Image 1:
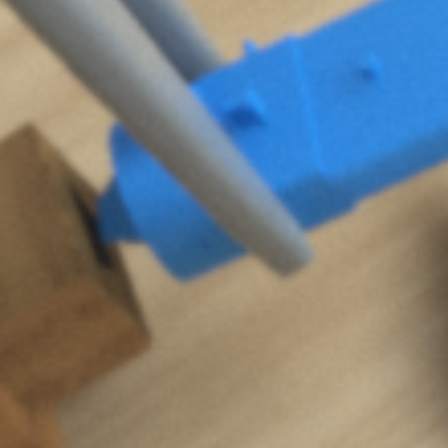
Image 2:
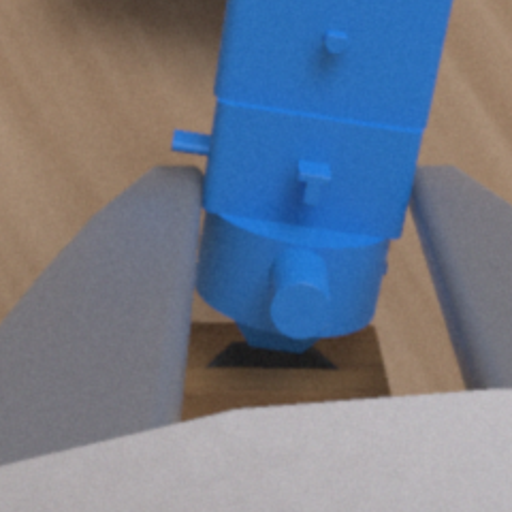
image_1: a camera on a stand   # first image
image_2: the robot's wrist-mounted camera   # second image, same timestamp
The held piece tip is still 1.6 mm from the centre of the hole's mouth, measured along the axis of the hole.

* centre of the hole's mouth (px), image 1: x=93, y=232
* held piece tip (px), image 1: x=103, y=225
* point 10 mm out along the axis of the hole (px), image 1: x=163, y=190
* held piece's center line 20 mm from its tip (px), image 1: x=248, y=156
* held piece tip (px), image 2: x=275, y=345
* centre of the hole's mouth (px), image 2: x=271, y=355
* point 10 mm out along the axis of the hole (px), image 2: x=275, y=278
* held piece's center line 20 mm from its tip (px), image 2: x=304, y=188
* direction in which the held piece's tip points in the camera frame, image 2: [-0.16, 0.94, 0.29]
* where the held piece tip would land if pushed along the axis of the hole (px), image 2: x=274, y=357
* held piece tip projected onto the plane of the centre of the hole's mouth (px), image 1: x=92, y=232
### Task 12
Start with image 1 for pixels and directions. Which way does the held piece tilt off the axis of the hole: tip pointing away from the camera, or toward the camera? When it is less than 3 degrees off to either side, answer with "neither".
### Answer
away
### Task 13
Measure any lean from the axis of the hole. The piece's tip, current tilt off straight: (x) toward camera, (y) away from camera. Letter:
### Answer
y
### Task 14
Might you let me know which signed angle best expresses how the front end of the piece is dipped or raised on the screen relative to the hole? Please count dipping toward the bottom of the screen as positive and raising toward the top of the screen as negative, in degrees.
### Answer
-6°
